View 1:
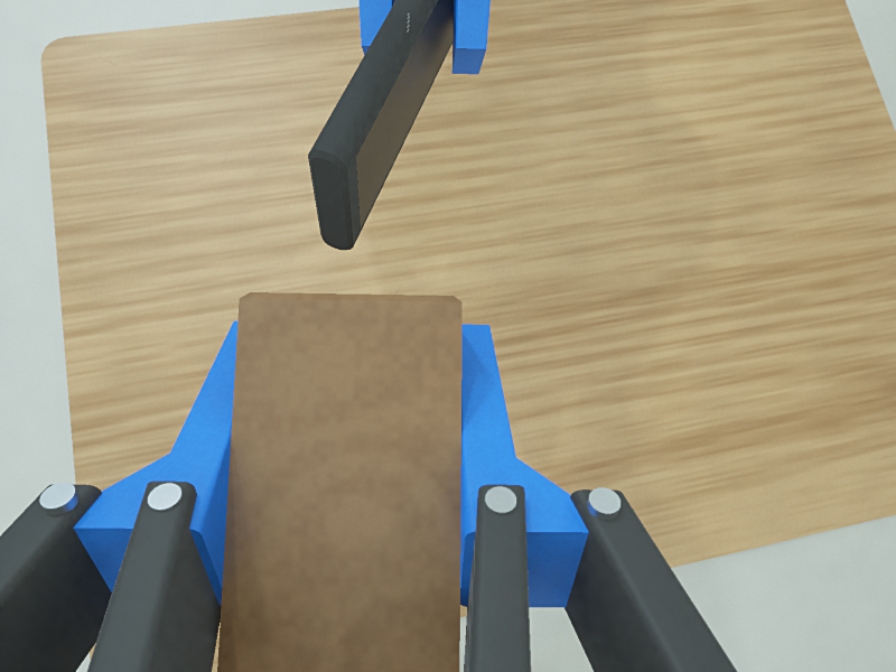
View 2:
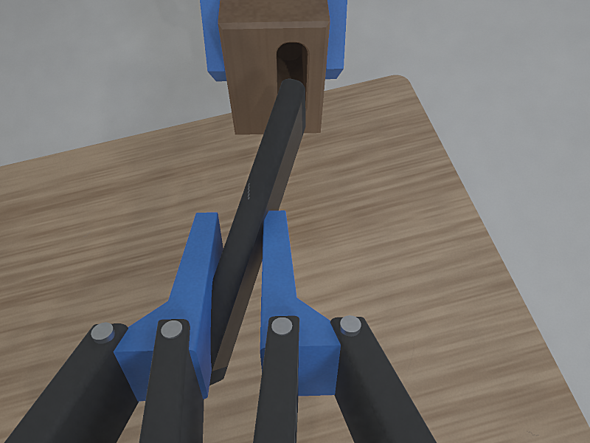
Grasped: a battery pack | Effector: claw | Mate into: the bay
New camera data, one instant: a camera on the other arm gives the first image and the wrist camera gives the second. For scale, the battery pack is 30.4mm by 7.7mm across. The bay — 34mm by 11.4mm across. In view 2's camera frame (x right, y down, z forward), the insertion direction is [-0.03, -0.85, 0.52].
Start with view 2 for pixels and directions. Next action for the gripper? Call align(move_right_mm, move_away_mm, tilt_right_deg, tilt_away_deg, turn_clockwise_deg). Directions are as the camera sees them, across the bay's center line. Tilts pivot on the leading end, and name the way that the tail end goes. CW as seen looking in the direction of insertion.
align(-0.9, 8.2, 19, -17, 0)
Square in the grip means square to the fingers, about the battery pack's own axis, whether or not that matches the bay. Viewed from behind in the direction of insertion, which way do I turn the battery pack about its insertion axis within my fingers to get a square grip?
Clockwise
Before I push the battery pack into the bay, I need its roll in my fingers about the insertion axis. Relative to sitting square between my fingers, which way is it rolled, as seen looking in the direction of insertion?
Counterclockwise
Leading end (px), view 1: [330, 208]
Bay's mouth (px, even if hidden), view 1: [335, 318]
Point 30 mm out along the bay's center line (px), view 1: [340, 181]
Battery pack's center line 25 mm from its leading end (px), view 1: [376, 121]
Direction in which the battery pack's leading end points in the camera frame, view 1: [-0.32, 0.85, -0.42]
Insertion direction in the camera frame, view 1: [-0.01, 0.99, -0.15]
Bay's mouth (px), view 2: [291, 83]
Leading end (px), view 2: [295, 104]
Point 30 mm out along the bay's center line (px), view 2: [294, 141]
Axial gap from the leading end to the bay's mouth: 20.7 mm
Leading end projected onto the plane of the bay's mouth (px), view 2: [293, 65]
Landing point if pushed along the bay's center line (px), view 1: [327, 310]
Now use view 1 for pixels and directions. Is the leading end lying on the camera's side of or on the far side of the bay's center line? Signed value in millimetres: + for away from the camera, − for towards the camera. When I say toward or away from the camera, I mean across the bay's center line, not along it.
-8.1
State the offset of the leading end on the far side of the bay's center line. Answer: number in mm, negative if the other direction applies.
-8.1
